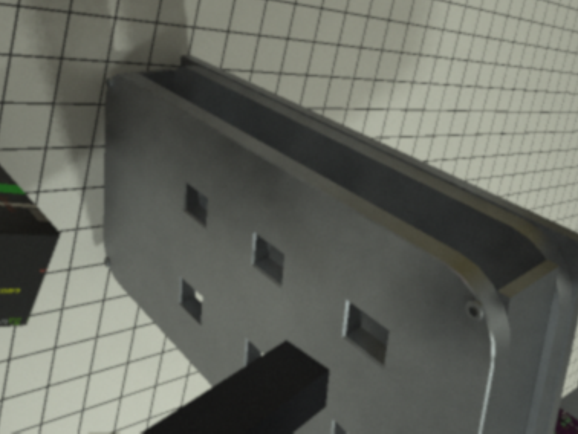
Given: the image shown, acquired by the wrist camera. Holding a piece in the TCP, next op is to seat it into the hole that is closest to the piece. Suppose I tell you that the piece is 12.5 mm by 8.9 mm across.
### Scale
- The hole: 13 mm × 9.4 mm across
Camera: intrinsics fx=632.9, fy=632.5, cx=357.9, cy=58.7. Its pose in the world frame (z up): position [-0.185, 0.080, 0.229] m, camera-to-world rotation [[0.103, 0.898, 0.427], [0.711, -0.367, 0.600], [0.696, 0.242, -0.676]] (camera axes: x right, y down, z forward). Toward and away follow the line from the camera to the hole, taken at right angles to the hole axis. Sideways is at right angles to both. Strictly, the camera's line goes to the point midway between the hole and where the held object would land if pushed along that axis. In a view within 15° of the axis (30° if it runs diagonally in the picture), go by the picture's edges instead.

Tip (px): (308, 370)
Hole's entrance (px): (364, 333)
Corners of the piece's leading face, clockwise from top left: (290, 342), (329, 369), (326, 400), (288, 372)
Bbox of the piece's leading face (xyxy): [288, 342, 329, 400]
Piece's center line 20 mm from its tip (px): (233, 424)
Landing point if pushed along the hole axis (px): (370, 335)
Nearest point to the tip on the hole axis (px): (301, 369)
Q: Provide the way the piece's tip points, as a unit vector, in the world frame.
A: [0.28, 0.95, -0.11]
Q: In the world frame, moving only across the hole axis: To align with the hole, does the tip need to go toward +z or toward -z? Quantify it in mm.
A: -z, 2 mm
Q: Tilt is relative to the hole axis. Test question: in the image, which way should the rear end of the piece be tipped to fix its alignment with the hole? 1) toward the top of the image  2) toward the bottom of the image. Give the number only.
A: 1
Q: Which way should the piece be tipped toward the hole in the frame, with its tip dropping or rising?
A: dropping
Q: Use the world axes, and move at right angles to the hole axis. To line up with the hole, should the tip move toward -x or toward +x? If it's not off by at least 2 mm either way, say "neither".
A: neither
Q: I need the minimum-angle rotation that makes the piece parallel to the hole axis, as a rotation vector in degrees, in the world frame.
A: [6, -2, 0]
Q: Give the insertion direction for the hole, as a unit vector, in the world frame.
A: [0.29, 0.96, 0.00]
